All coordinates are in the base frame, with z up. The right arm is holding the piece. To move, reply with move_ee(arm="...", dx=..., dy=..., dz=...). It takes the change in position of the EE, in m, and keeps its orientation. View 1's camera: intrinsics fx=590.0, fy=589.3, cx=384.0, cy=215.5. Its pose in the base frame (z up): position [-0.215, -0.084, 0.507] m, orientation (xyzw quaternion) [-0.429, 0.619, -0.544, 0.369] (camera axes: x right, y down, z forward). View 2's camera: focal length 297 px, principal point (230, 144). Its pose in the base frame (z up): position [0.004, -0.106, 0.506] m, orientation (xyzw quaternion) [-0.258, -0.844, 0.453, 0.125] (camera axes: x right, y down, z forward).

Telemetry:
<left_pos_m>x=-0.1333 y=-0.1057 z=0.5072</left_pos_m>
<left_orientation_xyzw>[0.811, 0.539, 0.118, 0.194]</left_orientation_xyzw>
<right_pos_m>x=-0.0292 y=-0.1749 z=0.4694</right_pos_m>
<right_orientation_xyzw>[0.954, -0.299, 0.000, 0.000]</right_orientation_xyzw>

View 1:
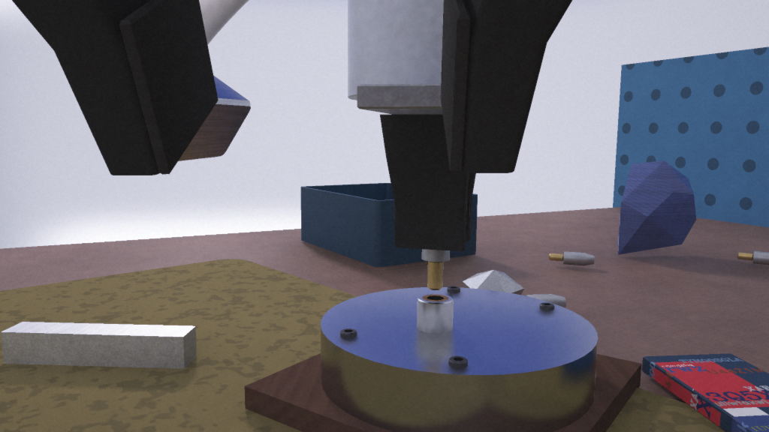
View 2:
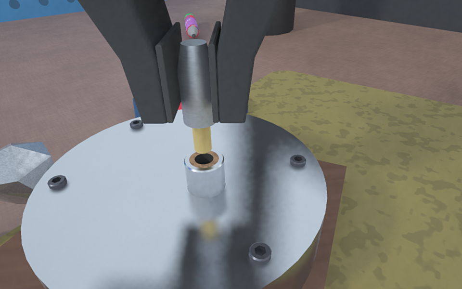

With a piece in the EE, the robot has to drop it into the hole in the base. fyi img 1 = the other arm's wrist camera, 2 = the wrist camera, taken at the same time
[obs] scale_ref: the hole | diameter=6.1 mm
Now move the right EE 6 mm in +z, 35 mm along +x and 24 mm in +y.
move_ee(arm="right", dx=0.0350, dy=0.0240, dz=0.0060)
